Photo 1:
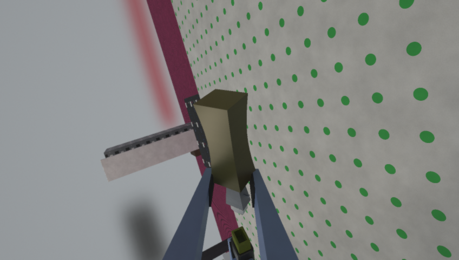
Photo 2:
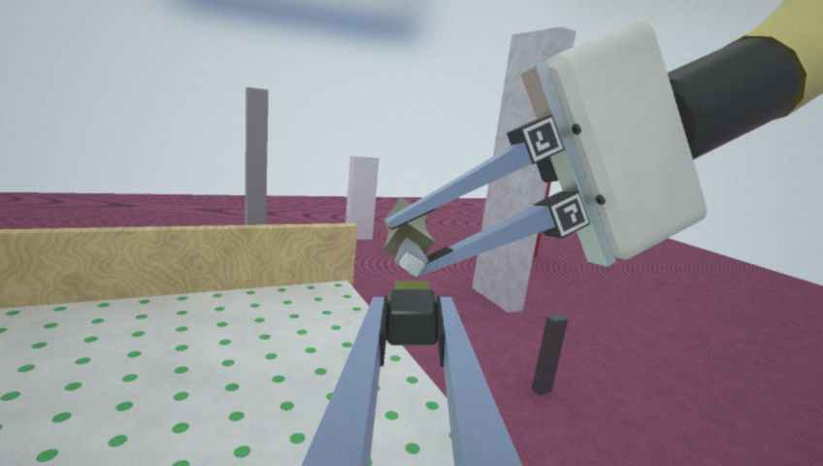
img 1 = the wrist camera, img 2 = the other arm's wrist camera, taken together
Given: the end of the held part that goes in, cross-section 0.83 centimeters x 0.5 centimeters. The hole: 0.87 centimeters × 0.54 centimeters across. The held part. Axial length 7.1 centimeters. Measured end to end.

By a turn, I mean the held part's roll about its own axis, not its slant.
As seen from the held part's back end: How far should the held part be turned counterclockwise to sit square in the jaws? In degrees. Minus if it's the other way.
+32
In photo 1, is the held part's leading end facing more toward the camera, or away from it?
away
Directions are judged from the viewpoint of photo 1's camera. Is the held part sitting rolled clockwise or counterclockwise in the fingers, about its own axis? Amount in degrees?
clockwise, 32 deg
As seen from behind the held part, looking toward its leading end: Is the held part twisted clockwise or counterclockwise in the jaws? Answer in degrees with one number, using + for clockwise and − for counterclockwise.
+32
